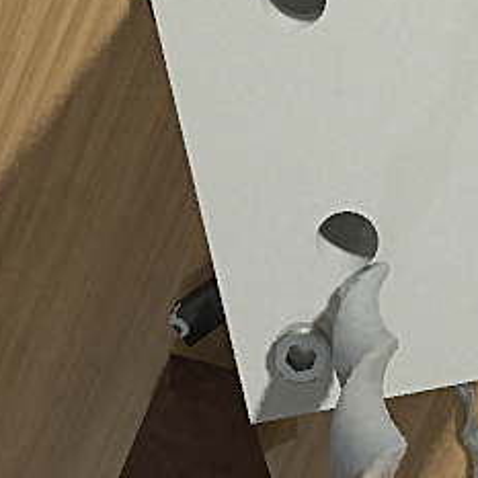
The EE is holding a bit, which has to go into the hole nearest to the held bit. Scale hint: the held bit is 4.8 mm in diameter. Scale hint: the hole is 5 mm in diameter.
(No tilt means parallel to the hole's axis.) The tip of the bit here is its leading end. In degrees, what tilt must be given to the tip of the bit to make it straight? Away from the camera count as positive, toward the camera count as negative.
+2.4°
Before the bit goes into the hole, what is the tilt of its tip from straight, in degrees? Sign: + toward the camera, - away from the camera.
+2.4°
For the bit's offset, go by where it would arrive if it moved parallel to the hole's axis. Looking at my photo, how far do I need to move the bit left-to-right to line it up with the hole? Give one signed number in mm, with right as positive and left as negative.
-1.8 mm
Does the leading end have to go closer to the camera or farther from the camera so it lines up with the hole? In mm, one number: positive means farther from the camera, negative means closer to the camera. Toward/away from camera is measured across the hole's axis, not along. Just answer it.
-2.4
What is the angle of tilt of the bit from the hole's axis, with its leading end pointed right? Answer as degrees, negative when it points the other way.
-4.0
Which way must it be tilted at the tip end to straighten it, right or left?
right
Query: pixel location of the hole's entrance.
[347, 241]
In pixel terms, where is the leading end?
[364, 280]
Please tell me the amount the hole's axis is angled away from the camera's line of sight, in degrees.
21.9°
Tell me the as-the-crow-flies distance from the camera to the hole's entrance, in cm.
9.2 cm
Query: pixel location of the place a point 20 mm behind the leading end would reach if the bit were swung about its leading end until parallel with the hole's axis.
[347, 415]
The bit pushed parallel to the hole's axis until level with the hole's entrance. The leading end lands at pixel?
[365, 273]
